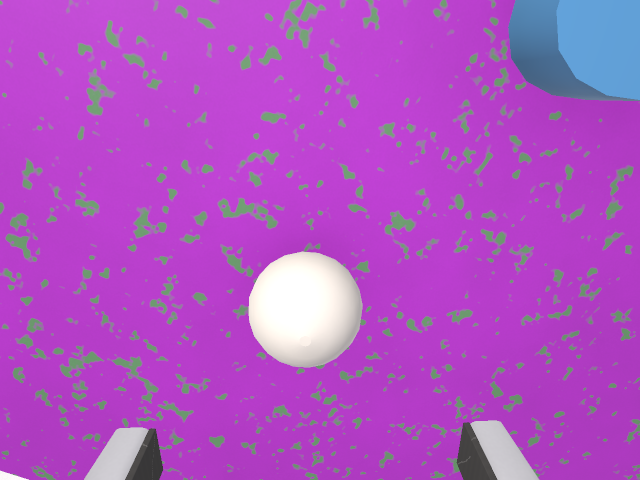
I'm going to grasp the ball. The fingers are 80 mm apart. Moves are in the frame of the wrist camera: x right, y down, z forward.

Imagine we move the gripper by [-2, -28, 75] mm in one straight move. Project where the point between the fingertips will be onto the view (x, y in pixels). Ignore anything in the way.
[310, 299]

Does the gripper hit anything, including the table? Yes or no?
Yes

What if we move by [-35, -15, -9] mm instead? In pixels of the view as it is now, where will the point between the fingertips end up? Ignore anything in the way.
[168, 404]
